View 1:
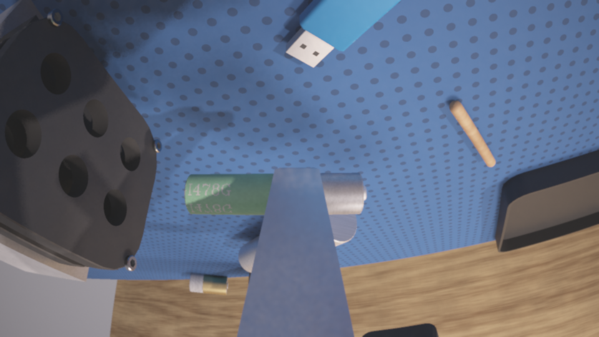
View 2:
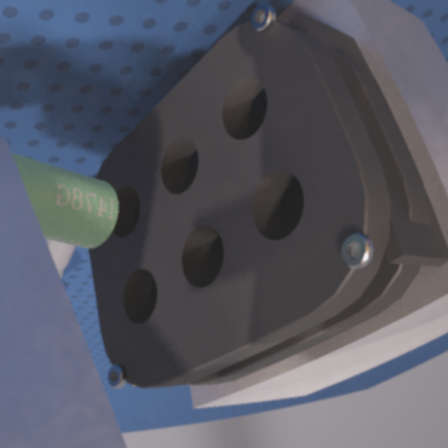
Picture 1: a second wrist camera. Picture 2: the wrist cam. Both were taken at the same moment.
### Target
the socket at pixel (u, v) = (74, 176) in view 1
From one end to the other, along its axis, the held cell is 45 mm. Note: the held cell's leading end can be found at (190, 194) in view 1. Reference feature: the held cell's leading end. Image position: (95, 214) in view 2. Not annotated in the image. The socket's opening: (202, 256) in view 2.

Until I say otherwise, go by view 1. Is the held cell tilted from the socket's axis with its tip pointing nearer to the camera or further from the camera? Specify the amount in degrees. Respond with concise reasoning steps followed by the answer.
Tip at (190, 194)
30 mm back along its center line: (305, 194)
If it were straight, that would be at (303, 185)
The difference has a component of 2.7 px further from the camera
At about 0.63 px/mm, that's 2.7 / 0.63 = 4.3 mm
Its tail end leans asin(4.3 / 30) = 8° that way, so its tip points nearer to the camera
Answer: Nearer, 8 deg
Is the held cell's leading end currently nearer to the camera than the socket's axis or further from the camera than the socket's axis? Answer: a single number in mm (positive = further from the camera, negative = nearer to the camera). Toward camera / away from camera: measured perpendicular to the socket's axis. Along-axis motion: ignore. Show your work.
View 1: tip at (190, 194), socket at (74, 176)
View 2: tip at (95, 214), socket at (202, 256)
Let g be the gap along the axis, d the offset away from view 1's camera, and s the offset downward in view 1
s ≈ 7.7 mm
In view 1 it looks 29.6 mm out along the axis: 0.67 g + 0.74 d - 0.04 s = 29.6
In view 2 it looks 16.8 mm out along the axis: 0.73 g - 0.34 d - 0.59 s = 16.8
Solving: g = 33.8 mm, d = 9.8 mm
Answer: 9.8
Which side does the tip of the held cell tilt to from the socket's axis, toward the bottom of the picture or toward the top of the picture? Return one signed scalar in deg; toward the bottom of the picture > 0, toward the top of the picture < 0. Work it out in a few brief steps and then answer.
Tip at (190, 194)
30 mm back along its center line: (305, 194)
If it were straight, that would be at (303, 185)
The difference has a component of 9.8 px toward the bottom of the picture
At about 4.08 px/mm, that's 9.8 / 4.08 = 2.4 mm
Its tail end leans asin(2.4 / 30) = 5° that way, so its tip points toward the top of the picture
Answer: -5
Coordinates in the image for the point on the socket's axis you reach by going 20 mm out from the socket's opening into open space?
(124, 169)
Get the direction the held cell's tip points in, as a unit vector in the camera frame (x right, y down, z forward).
[-1.00, 0.01, 0.01]
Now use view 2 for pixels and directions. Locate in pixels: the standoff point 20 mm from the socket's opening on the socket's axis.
(121, 248)
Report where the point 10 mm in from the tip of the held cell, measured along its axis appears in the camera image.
(44, 201)
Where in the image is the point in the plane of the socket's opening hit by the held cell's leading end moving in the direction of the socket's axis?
(246, 234)
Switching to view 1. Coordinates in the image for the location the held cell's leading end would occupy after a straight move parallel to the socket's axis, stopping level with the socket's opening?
(98, 200)
